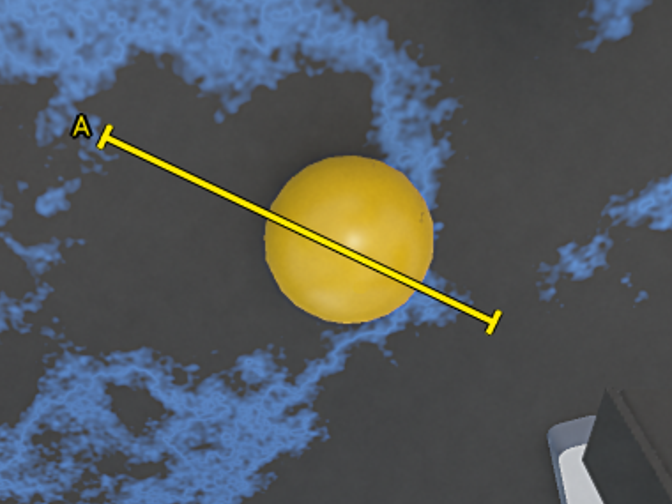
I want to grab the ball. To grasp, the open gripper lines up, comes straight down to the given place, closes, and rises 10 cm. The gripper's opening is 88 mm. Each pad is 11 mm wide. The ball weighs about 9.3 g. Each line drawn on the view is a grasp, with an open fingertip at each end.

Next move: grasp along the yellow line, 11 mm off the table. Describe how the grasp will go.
It's held firmly, and lifts cleanly.
